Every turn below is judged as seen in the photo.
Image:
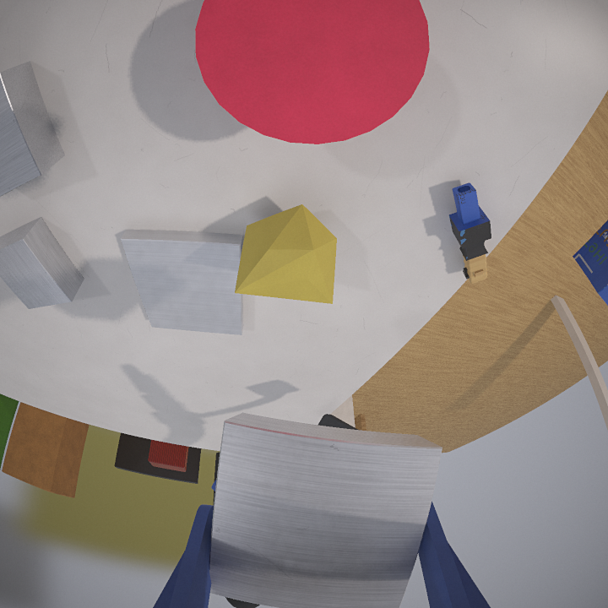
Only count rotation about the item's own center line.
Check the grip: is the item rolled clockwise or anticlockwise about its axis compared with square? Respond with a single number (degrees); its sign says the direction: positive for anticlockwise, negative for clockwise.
-10
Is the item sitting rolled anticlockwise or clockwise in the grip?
Clockwise
